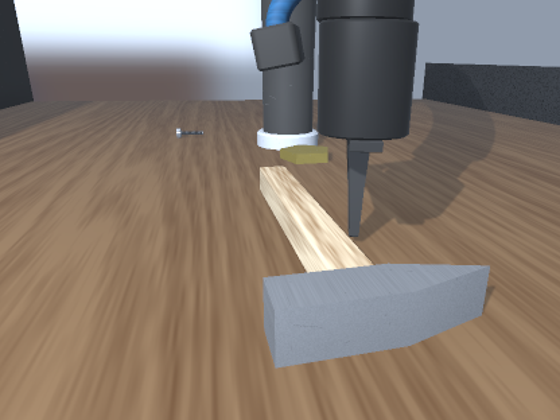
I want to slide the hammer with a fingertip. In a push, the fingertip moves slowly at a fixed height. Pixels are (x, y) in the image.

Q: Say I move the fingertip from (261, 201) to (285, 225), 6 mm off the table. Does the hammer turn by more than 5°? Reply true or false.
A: false
